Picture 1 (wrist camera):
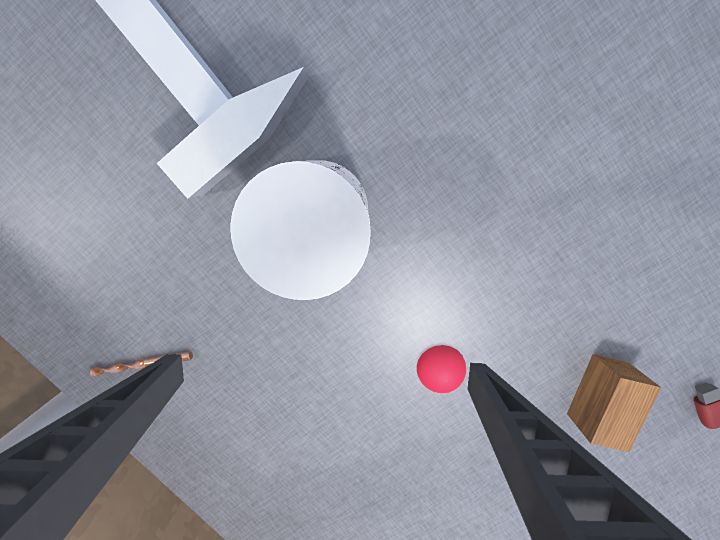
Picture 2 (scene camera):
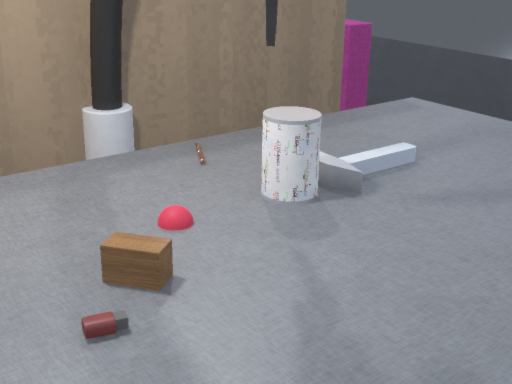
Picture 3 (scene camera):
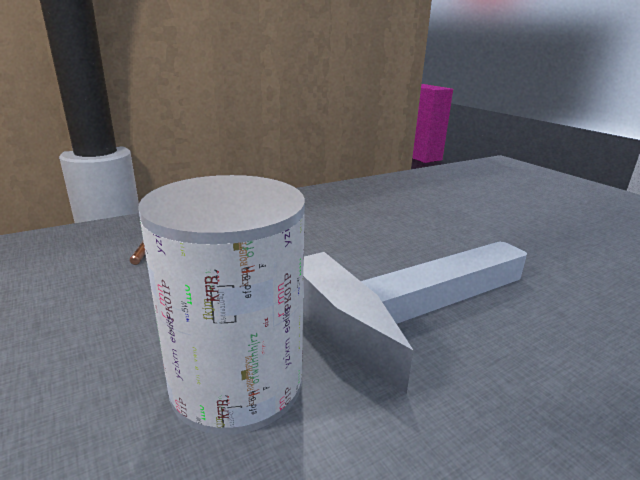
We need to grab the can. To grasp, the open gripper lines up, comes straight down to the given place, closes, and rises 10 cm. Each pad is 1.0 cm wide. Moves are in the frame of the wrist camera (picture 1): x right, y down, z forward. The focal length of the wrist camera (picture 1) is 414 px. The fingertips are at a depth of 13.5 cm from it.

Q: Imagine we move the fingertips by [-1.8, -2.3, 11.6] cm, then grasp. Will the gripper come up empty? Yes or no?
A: Yes

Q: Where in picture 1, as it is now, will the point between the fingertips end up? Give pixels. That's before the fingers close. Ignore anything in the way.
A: [311, 287]
